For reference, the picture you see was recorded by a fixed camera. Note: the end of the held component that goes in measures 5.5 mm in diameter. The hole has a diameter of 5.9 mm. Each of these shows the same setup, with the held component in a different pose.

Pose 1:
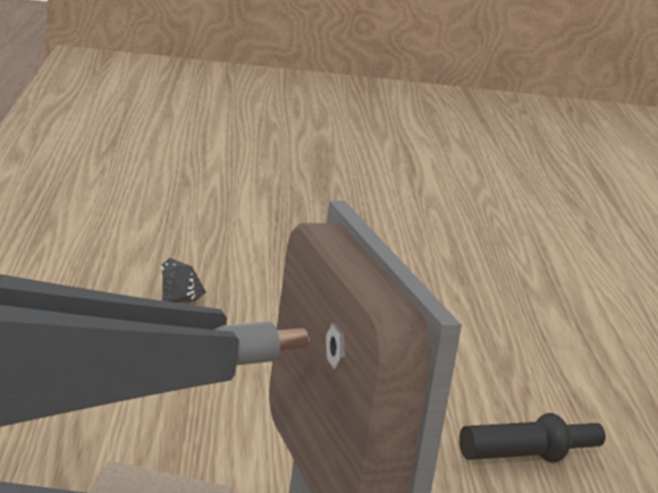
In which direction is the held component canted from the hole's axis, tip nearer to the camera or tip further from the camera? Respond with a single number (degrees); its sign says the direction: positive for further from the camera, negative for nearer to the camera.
8
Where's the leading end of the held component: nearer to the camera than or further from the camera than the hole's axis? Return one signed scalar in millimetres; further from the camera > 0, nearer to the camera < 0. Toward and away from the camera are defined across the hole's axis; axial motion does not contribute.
2
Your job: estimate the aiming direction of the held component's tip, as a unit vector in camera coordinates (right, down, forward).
[0.92, -0.06, 0.38]

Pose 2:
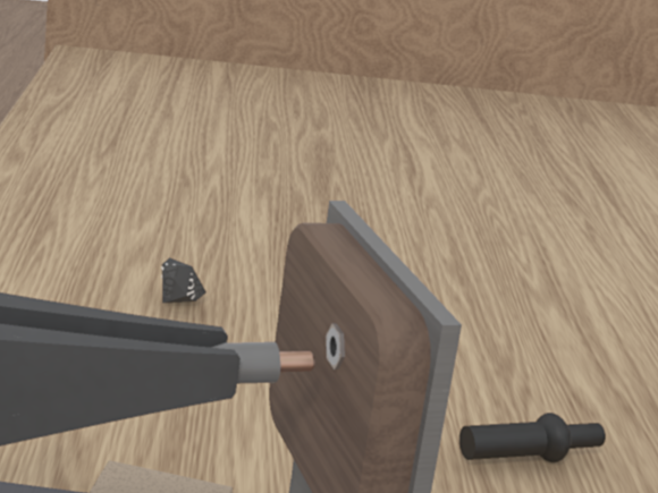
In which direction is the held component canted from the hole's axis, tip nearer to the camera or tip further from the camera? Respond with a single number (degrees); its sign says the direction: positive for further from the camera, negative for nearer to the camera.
0
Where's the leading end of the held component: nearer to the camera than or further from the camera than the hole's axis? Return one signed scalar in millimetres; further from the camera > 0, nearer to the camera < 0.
-1
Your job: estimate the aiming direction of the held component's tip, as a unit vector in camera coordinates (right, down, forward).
[0.97, 0.00, 0.23]
